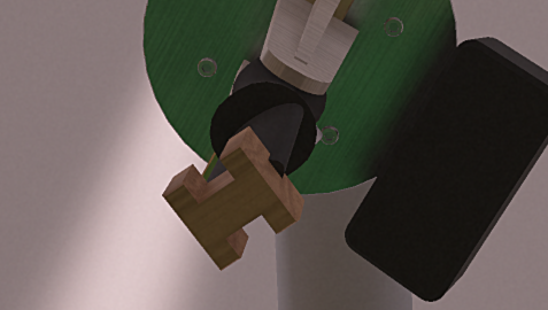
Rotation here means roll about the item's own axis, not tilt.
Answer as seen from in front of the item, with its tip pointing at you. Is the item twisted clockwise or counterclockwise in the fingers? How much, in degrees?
25° clockwise

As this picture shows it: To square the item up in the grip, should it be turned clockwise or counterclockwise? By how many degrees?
25° counterclockwise

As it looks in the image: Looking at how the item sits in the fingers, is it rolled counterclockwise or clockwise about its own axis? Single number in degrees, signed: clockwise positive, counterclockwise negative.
25
